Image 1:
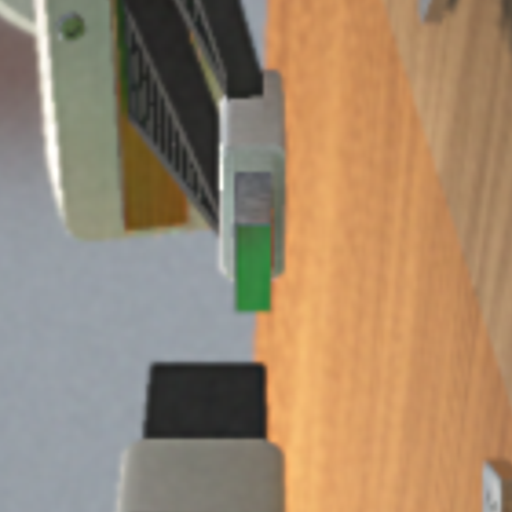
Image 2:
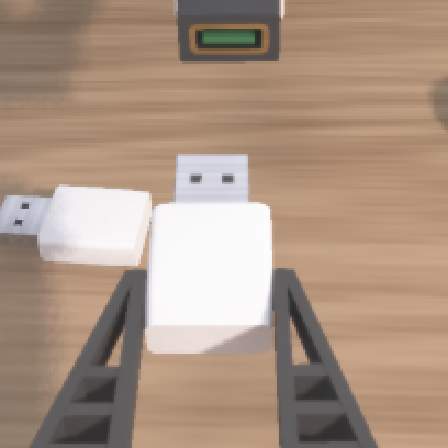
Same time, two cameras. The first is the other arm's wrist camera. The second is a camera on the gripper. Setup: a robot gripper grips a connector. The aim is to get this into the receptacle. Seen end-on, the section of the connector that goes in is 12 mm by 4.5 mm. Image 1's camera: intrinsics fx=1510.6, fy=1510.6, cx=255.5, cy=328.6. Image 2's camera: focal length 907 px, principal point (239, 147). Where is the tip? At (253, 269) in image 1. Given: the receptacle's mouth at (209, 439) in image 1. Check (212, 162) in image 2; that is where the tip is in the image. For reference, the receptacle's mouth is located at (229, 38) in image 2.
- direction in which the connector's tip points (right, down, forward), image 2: [0.00, -0.73, 0.69]
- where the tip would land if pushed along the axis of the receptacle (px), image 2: (215, 56)
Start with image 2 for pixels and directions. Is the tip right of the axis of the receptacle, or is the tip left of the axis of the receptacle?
left
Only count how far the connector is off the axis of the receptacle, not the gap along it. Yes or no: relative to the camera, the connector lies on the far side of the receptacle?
Yes
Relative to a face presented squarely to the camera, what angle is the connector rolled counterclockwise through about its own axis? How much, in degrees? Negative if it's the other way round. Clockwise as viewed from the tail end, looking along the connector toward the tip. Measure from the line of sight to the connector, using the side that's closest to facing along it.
2
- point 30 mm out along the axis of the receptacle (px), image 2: (228, 157)
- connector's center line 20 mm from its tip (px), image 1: (253, 183)
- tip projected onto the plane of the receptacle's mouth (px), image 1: (253, 417)
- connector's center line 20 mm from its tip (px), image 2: (210, 258)
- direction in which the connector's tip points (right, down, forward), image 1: [0.00, 0.56, -0.83]
